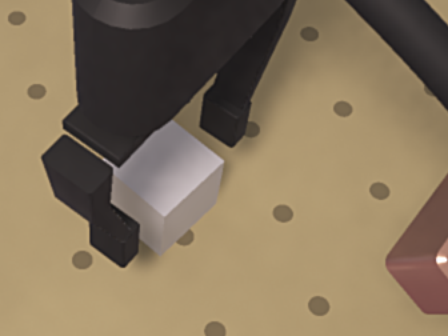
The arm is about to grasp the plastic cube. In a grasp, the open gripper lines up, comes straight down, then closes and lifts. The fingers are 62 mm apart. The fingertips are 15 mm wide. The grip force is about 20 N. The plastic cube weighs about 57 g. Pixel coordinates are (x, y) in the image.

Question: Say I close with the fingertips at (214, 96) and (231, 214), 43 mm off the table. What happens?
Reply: The fingers miss it, and close on air.
